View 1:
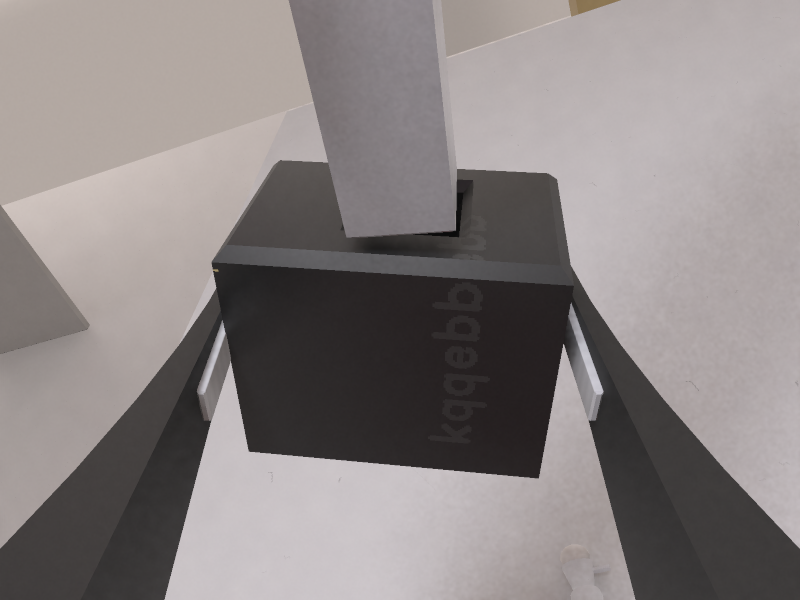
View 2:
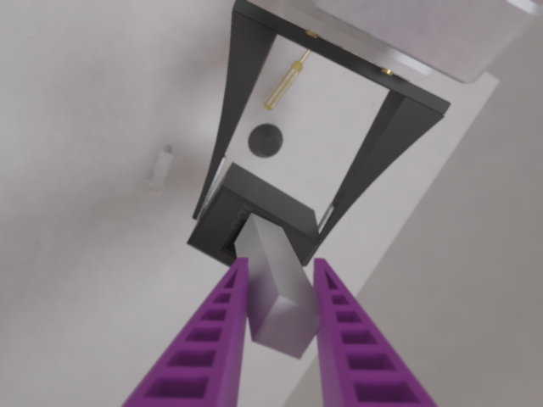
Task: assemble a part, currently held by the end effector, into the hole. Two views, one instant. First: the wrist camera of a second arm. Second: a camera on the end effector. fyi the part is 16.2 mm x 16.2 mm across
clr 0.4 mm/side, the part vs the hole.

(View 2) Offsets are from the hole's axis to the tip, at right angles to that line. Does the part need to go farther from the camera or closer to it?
Farther from the camera, by 7.9 mm.

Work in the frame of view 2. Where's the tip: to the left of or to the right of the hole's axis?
Right

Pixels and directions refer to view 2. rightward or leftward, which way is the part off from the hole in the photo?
rightward

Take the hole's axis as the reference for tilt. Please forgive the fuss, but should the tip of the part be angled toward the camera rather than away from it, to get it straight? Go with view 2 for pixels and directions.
Yes

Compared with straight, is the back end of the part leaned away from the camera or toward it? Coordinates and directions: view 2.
Toward the camera

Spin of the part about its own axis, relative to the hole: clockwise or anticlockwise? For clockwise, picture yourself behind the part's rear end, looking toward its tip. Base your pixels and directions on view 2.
Anticlockwise

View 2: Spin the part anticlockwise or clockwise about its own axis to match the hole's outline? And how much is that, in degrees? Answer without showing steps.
Clockwise, 2 degrees

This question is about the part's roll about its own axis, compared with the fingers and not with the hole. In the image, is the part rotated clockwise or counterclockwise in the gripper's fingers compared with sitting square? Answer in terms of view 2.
clockwise
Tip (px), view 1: (404, 206)
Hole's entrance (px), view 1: (411, 203)
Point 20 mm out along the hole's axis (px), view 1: (412, 86)
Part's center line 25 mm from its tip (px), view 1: (379, 50)
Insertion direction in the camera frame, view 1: [0.00, 0.81, 0.59]
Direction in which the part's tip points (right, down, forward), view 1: [0.14, 0.72, 0.68]
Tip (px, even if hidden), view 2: (258, 234)
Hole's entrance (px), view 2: (249, 244)
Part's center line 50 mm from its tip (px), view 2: (275, 286)
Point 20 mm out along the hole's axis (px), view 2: (245, 265)
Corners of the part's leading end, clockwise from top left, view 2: (251, 214), (279, 227), (264, 253), (236, 241)
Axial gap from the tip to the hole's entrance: 4.0 mm
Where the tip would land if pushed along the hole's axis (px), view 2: (258, 231)
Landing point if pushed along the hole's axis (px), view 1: (404, 228)

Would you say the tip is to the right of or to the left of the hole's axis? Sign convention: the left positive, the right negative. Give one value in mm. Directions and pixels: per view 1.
1.0

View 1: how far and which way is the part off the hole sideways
1.0 mm left
